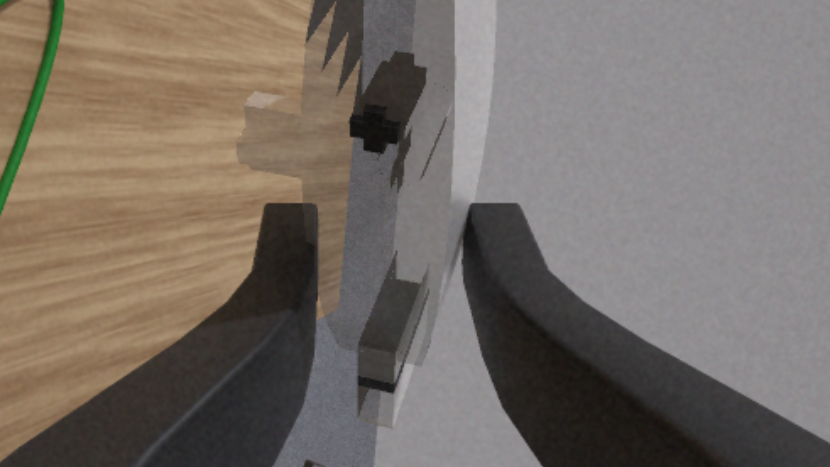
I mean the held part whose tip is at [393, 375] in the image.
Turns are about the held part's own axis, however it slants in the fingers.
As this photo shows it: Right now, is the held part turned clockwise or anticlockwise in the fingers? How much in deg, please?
clockwise, 18 degrees
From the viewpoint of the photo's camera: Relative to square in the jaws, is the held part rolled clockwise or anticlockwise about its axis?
clockwise
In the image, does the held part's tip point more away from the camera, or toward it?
away
